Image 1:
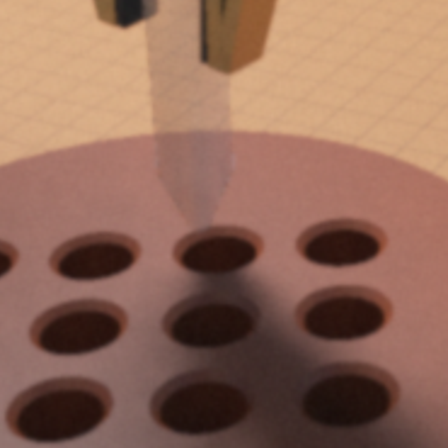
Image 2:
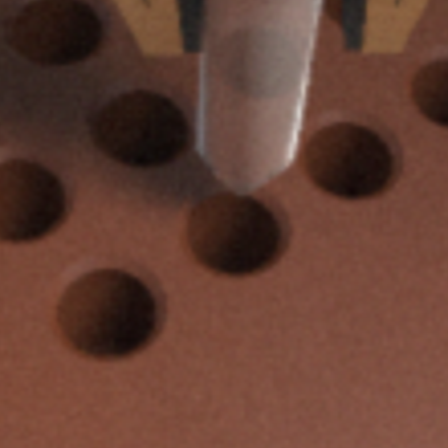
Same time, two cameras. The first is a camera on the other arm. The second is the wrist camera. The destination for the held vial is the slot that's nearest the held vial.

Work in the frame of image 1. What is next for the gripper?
Tilt the held vial's back end 3° to the left, pivoting on its tip. Shift the held vial 2.6 mm to the right and 1.9 mm further from the camera. Then push it straight in.
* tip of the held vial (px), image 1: (199, 228)
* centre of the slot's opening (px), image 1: (218, 248)
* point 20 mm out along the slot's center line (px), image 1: (205, 138)
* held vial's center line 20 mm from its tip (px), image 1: (191, 115)
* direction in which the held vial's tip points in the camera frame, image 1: [0.01, 0.86, 0.51]
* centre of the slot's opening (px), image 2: (234, 227)
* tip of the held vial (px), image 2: (241, 185)
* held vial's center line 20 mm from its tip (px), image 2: (251, 94)
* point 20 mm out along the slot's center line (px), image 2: (248, 140)
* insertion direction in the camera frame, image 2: [-0.12, 0.44, 0.89]
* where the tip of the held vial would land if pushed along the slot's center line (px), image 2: (237, 206)
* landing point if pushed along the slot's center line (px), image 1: (202, 256)
